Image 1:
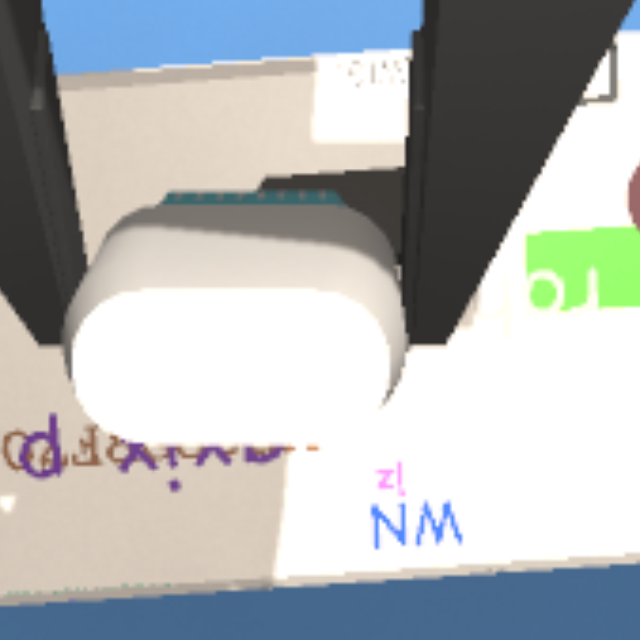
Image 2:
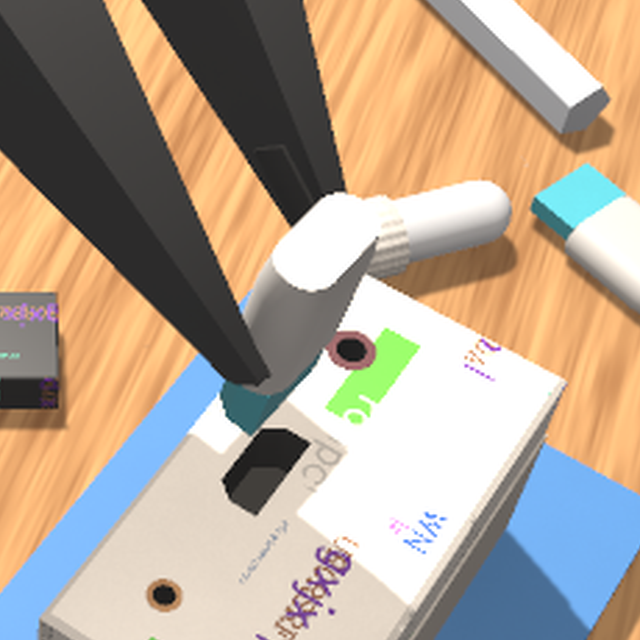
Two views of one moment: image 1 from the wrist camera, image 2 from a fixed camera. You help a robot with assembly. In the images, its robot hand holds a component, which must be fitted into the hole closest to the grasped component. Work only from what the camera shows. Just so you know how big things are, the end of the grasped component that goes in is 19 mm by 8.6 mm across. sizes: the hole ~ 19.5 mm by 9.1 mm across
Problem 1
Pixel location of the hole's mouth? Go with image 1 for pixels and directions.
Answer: [338, 220]
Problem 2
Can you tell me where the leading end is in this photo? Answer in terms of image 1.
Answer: [252, 244]
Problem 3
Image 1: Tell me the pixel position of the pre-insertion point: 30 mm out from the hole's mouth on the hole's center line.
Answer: [336, 241]
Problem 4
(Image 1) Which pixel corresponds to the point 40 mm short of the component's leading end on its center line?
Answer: [231, 363]
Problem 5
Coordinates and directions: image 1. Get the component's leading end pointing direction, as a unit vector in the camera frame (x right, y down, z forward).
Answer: [0.00, -0.38, 0.92]
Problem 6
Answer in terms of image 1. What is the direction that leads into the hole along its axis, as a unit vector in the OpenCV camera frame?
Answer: [0.01, -0.27, 0.96]
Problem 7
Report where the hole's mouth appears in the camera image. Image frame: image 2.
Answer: [262, 466]
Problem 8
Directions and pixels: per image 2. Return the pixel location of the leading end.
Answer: [263, 385]
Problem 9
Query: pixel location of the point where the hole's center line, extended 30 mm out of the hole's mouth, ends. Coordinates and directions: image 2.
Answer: [284, 369]
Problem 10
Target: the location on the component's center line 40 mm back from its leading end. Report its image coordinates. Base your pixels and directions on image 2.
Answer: [324, 246]
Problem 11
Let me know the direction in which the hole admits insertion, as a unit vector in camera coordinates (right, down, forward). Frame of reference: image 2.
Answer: [-0.01, 0.62, 0.78]
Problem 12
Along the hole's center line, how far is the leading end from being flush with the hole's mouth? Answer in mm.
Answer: 33 mm
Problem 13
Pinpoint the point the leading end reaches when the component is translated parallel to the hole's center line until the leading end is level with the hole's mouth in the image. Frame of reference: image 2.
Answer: [240, 491]
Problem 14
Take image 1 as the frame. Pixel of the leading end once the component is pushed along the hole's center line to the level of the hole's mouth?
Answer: [267, 220]
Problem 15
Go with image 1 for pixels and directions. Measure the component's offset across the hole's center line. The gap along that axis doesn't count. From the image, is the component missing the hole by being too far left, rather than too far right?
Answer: Yes
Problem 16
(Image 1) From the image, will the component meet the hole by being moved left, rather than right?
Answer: No
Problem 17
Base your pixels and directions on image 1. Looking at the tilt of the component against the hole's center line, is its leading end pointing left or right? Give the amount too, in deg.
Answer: Left, 1 degree
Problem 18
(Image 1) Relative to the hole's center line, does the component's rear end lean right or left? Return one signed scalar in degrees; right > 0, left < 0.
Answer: 1
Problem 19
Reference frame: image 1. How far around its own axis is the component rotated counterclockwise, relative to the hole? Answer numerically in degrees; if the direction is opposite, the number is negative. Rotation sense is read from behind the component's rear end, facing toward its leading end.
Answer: -4
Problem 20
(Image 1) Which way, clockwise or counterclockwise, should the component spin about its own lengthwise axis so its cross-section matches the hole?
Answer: Counterclockwise
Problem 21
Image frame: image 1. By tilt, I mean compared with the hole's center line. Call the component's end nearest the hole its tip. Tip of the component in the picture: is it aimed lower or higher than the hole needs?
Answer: higher
